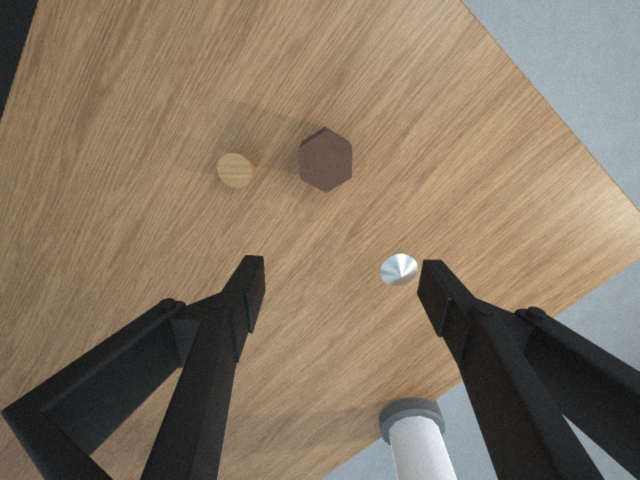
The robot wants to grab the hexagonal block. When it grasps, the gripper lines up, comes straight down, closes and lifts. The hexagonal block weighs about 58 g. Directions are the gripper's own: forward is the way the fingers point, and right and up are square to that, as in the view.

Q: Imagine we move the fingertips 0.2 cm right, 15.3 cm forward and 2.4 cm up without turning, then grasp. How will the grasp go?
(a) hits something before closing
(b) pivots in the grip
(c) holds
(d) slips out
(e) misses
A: c

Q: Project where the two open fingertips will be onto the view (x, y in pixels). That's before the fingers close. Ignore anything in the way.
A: (297, 154) and (373, 156)

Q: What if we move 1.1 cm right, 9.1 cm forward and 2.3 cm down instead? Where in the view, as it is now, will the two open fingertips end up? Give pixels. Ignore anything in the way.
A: (303, 235) and (392, 237)

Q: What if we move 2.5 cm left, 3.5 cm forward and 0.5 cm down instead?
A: (229, 246) and (351, 249)

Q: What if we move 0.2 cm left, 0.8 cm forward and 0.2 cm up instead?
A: (262, 259) and (410, 262)

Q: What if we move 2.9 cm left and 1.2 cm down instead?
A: (199, 295) and (348, 298)

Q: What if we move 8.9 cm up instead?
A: (247, 11) and (469, 17)

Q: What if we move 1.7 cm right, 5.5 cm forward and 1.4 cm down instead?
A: (309, 246) and (416, 248)

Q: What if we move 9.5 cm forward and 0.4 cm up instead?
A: (288, 197) and (380, 199)

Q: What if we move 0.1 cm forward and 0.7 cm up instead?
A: (264, 257) and (421, 261)
